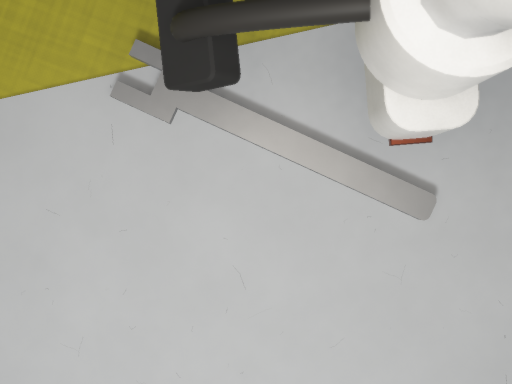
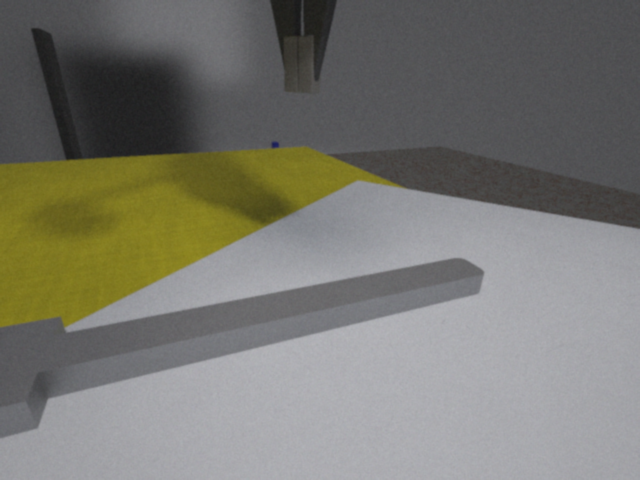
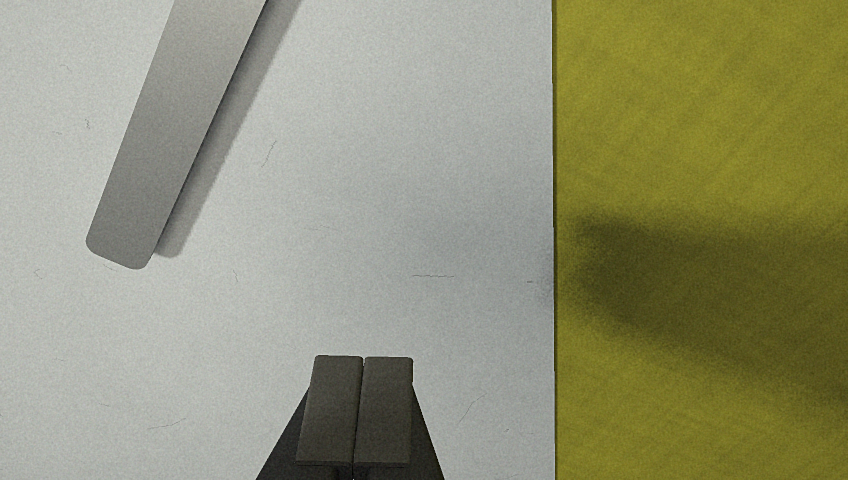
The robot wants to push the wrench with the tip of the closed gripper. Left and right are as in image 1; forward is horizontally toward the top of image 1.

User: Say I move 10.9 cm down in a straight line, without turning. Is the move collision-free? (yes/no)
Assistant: no
